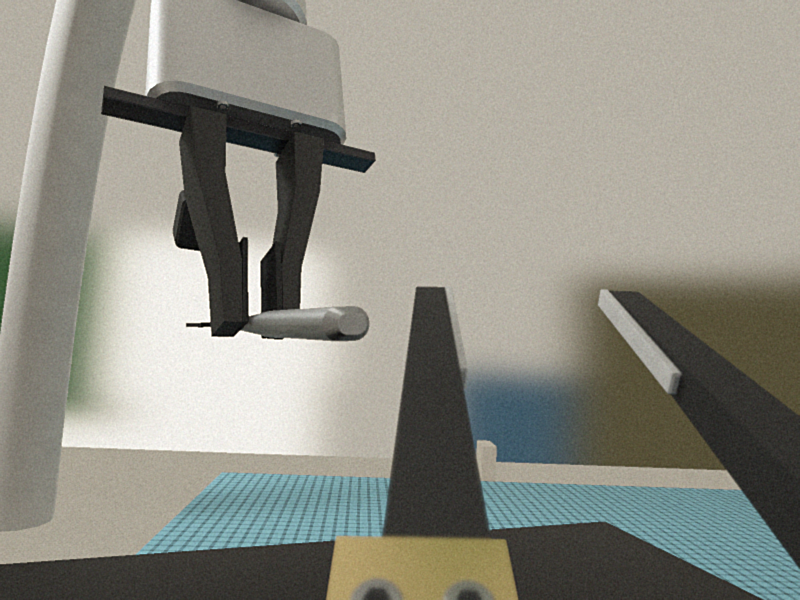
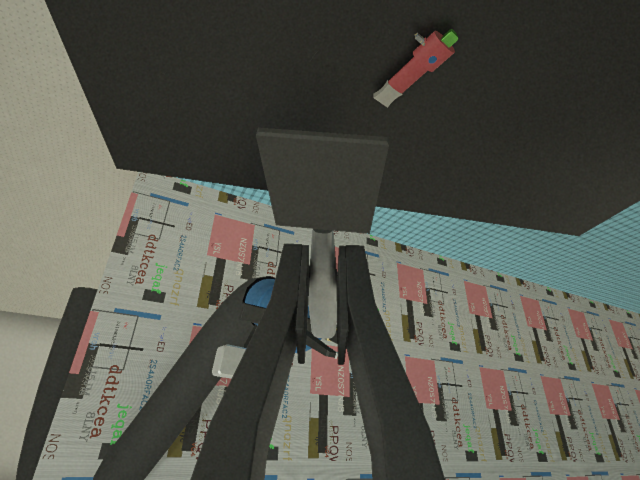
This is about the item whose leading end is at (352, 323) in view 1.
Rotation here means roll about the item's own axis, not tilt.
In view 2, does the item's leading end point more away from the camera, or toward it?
away
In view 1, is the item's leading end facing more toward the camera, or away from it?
toward
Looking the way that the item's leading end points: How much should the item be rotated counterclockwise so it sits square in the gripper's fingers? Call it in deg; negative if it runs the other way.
+5
